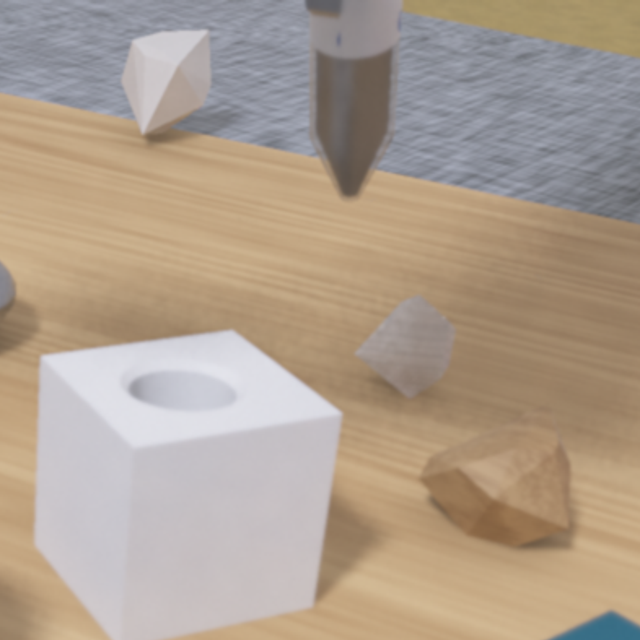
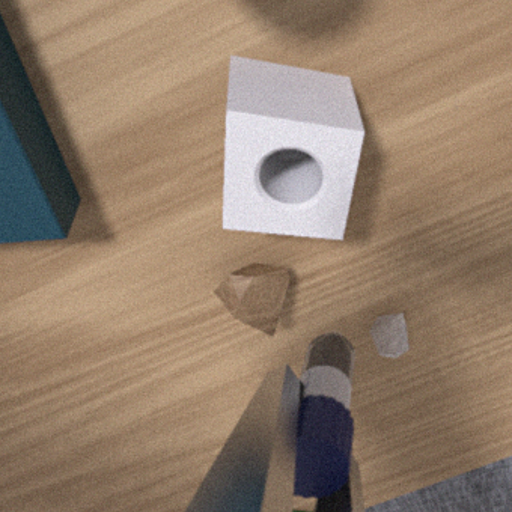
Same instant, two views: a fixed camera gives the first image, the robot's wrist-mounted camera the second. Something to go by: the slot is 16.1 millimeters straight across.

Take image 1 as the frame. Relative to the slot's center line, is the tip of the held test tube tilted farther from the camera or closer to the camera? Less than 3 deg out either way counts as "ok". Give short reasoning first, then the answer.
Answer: If it were straight, the held test tube would be seen about 73° from end-on
It's seen about 54° from end-on
Its tail end leans 73 - 54 = 19° closer to the camera, so its tip points farther from the camera
So: farther

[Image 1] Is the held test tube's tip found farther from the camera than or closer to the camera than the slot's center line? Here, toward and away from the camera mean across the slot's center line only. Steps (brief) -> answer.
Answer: Image 1: tip at [349, 196], slot at [183, 384]
Image 2: tip at [334, 334], slot at [291, 180]
Let g be the gap along the axis, d the offset away from image 1's camera, and s the offset to the right in image 1
s ≈ 21.5 mm
In image 1 it looks 30.7 mm out along the axis: 0.91 g + 0.4 d - 0.02 s = 30.7
In image 2 it looks 8.3 mm across the axis (right is positive): 0.74 d - 0.68 s = 8.3
Solving: g = 20.6 mm, d = 31.0 mm
So: farther

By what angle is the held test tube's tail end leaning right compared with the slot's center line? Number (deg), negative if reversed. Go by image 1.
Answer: -6

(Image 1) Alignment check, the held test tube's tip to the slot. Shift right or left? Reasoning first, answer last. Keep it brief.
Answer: Tip at [349, 196], slot at [183, 384]
Gap along the axis ≈ 20.4 mm
Pushed straight in, it lands at [332, 320]
Its miss has a component of 140.1 px right
Scale that way ≈ 6.51 px/mm
Offset = 140.1 / 6.51 = 21.5 mm
So: left
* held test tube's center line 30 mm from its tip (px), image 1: [355, 15]
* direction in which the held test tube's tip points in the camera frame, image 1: [0.11, 0.62, 0.78]
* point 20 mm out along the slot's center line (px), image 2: [295, 225]
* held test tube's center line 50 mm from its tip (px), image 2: [313, 450]
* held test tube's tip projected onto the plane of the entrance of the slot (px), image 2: [328, 286]
